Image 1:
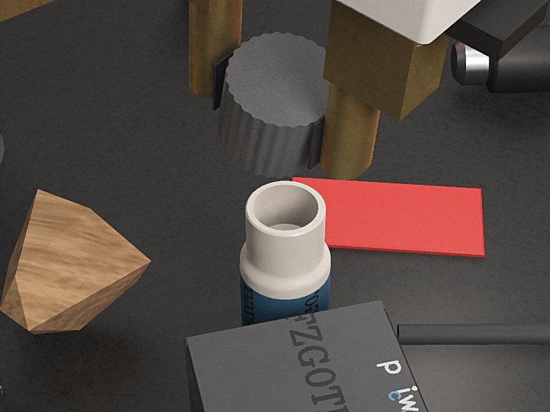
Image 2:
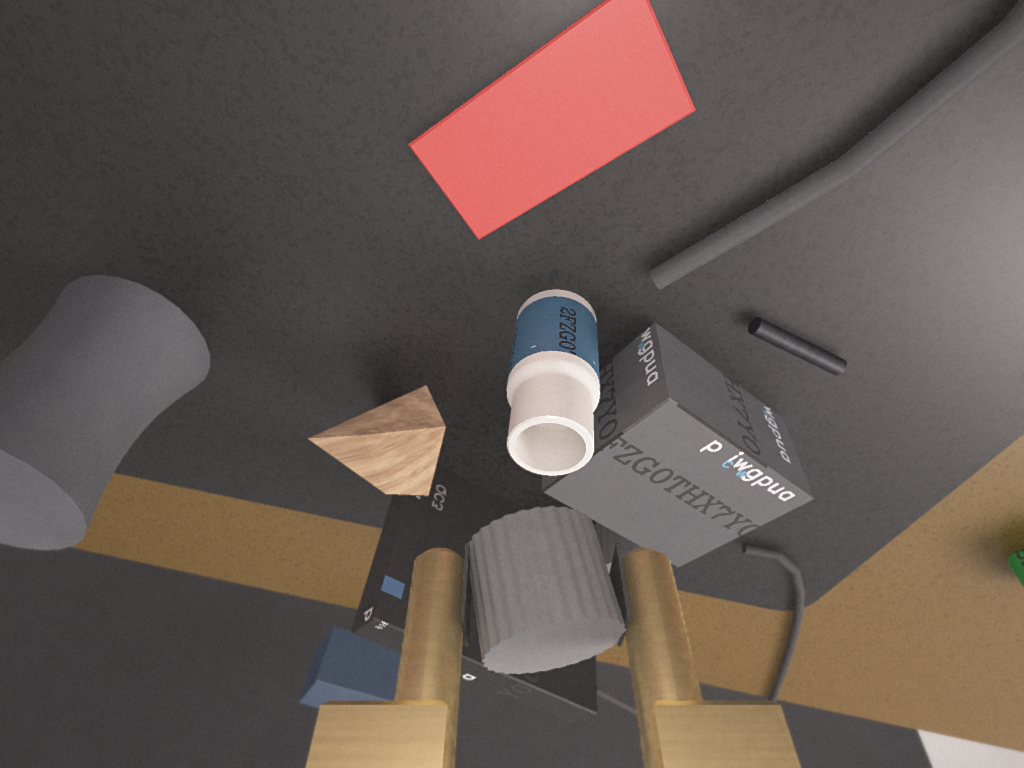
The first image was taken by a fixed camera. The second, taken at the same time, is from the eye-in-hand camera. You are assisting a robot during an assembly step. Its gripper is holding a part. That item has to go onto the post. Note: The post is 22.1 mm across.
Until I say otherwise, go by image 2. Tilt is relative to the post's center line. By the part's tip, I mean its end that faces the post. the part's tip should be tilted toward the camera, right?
no
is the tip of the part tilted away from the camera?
no
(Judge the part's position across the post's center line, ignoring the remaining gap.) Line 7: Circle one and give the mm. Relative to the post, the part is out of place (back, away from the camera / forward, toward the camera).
Back, away from the camera, 1.6 mm
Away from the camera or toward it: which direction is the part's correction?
Toward the camera.
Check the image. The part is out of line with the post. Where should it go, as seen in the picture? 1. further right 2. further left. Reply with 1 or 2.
1
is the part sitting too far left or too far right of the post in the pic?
too far left
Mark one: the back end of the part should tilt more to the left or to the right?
left
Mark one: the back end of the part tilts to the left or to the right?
right
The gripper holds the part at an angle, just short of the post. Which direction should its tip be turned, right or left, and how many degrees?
Right, 15.8 degrees
